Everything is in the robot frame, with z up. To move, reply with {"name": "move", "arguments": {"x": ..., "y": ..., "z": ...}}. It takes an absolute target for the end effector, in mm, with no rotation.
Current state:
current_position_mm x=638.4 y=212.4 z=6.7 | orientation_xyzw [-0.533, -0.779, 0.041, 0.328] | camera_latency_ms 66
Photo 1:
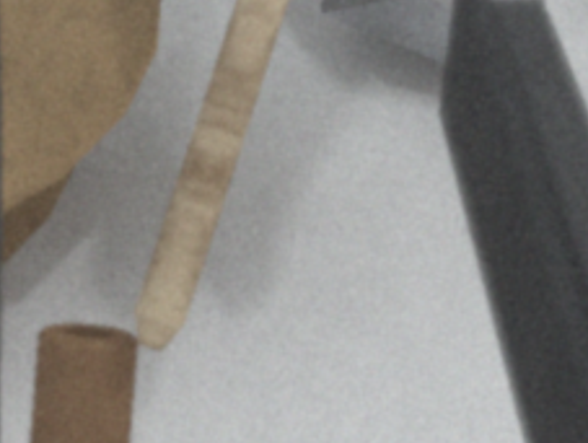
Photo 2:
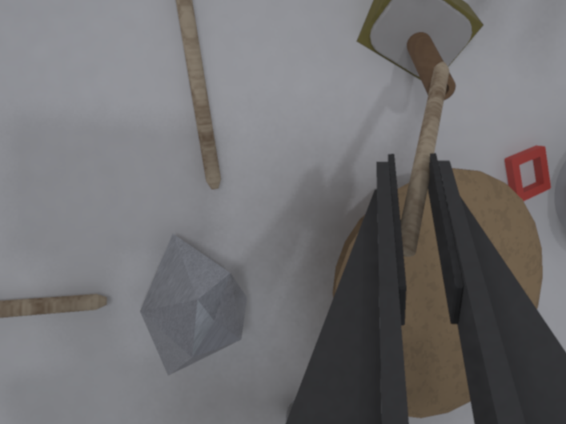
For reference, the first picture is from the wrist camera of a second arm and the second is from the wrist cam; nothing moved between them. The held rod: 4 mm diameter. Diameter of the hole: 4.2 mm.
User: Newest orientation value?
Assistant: [-0.533, -0.779, 0.041, 0.328]
